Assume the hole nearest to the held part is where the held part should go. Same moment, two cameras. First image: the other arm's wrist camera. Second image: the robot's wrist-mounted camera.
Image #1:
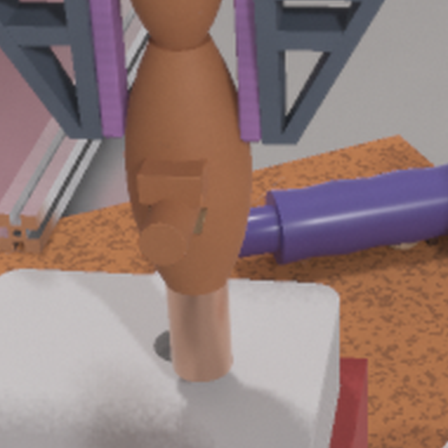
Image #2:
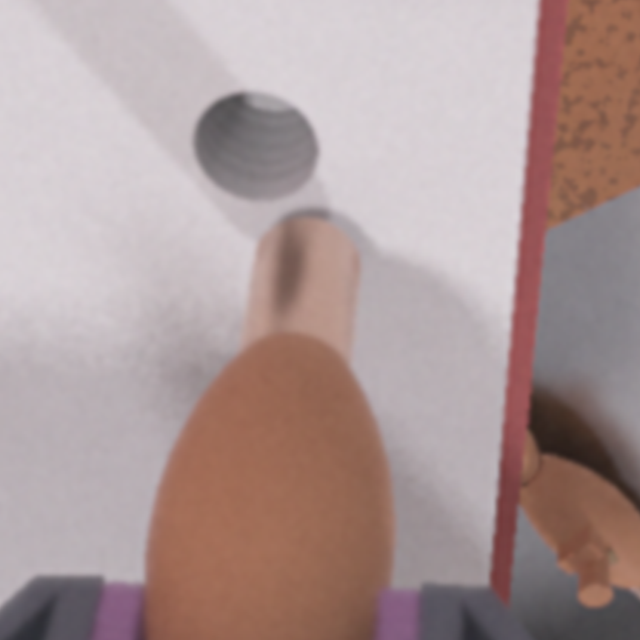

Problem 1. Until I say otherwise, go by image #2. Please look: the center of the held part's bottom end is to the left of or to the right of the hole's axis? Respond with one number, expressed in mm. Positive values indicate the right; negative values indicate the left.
4.1

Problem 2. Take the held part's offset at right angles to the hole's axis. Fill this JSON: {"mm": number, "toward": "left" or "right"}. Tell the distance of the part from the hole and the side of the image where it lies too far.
{"mm": 4.1, "toward": "right"}

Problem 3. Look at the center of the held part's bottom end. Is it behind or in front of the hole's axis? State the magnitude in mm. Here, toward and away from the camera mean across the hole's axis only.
Behind, 6.0 mm

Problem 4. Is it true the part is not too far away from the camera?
No
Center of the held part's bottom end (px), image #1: (202, 365)
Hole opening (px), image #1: (187, 344)
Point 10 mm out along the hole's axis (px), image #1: (181, 269)
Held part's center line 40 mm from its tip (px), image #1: (178, 21)
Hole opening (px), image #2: (256, 147)
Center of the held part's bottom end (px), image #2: (307, 260)
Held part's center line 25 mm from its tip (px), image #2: (271, 550)
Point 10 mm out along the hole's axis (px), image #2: (238, 247)
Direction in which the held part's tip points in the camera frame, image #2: [0.02, -0.73, 0.68]
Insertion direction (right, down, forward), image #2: [0.02, -0.73, 0.68]
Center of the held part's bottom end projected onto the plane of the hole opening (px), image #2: (310, 241)
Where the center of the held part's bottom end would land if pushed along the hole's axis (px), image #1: (203, 379)
